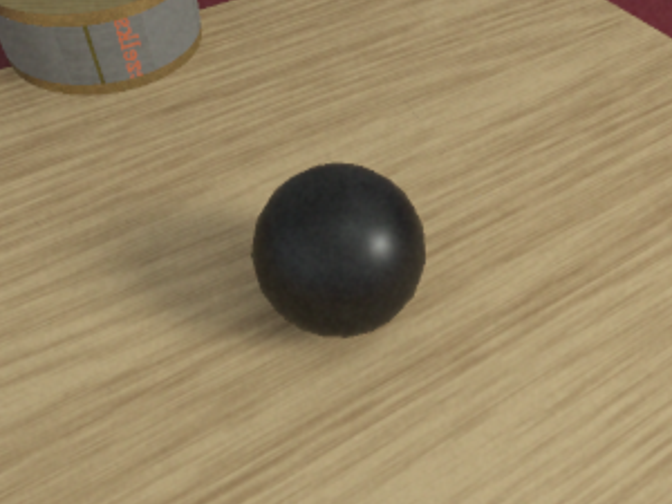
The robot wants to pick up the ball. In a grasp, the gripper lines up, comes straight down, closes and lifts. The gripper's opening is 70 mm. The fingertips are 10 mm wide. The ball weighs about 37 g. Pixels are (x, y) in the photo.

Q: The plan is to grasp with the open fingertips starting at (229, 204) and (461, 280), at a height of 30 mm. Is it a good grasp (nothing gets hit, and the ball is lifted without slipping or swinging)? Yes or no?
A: Yes
